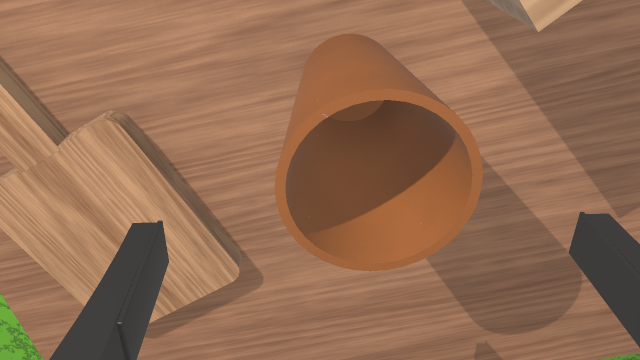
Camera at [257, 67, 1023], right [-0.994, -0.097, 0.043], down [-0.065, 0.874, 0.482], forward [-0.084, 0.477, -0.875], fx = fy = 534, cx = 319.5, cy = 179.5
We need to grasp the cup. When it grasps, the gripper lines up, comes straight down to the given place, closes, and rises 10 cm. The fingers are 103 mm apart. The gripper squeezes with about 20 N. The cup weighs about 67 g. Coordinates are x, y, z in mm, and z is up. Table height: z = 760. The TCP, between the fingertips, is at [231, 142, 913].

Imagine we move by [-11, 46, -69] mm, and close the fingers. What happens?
A finger catches its edge, and pushes it aside.

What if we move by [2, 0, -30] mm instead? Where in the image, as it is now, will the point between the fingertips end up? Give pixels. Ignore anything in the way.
[354, 178]

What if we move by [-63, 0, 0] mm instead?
[610, 250]

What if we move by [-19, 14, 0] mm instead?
[436, 282]

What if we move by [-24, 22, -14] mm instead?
[436, 276]

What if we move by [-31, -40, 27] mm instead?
[595, 147]

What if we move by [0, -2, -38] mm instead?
[358, 163]
